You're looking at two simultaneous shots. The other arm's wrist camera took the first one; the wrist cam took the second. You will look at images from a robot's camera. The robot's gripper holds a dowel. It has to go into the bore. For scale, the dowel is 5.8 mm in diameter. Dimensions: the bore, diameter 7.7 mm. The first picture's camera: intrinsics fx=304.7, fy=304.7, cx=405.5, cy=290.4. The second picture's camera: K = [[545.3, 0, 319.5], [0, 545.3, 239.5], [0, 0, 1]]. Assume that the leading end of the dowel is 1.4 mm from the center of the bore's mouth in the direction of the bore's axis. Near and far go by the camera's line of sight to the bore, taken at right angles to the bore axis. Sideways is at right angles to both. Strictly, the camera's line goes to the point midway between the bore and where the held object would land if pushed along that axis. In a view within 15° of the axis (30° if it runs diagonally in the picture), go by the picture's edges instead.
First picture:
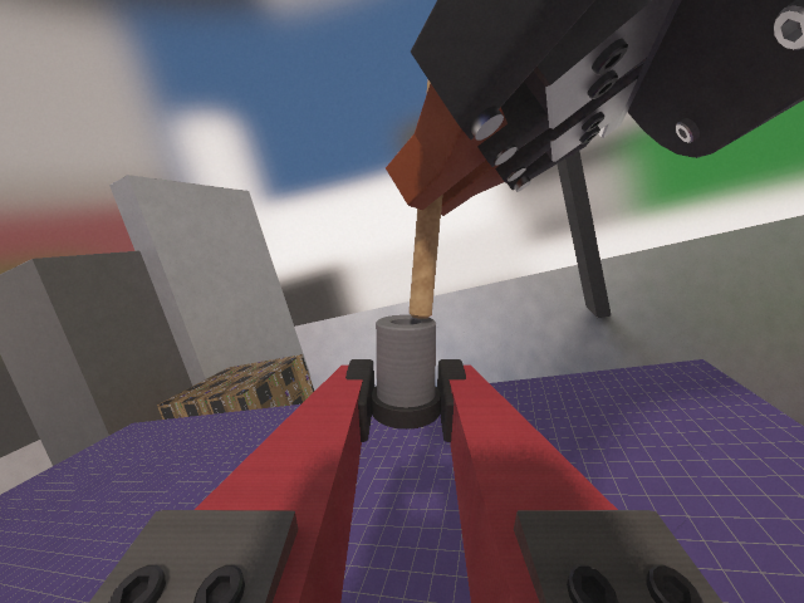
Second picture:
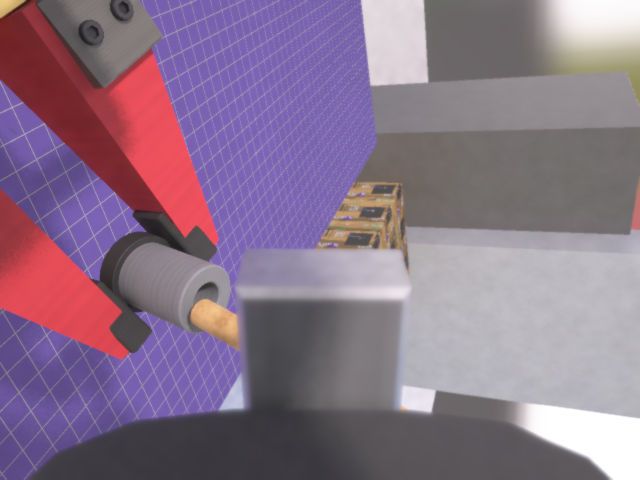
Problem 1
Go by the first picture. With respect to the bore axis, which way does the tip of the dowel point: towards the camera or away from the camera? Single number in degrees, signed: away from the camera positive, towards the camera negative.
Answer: -2
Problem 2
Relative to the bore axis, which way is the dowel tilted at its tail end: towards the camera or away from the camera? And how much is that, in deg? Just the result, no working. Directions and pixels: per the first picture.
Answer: 2 degrees away
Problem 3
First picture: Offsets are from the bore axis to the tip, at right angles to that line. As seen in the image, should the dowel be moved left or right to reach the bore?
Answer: Left
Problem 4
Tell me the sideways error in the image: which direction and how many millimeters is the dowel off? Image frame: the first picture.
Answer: Right, 3.5 mm
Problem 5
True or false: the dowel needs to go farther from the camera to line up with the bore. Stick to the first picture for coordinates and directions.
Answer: True
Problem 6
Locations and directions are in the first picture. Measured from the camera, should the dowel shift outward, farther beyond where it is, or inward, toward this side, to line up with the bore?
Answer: Outward
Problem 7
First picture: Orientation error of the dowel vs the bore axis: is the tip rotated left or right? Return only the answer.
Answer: left
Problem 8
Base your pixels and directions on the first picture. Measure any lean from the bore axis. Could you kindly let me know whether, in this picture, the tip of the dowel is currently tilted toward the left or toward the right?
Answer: The tip is tilted toward the left.
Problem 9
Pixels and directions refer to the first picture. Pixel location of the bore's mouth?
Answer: [406, 320]
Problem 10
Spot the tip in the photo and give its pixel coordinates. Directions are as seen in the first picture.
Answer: [420, 316]
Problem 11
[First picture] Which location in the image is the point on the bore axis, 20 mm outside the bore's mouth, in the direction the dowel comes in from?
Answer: [406, 241]
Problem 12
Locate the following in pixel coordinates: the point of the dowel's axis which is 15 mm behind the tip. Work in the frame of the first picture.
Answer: [425, 256]
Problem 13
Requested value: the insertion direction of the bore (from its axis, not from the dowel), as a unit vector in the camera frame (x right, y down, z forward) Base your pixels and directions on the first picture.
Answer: [0.00, 0.99, 0.14]
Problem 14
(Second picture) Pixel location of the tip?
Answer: [198, 310]
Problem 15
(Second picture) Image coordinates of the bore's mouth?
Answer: [207, 299]
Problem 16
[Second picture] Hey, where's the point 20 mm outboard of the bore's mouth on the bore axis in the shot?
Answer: [281, 330]
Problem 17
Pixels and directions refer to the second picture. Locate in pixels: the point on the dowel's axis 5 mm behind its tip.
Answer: [215, 320]
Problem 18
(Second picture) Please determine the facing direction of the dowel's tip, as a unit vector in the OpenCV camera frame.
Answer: [-0.79, -0.32, 0.52]
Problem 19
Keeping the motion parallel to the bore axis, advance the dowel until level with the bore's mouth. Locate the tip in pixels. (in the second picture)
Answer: [193, 308]
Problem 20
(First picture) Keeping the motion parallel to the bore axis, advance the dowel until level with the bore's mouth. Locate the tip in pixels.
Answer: [420, 322]
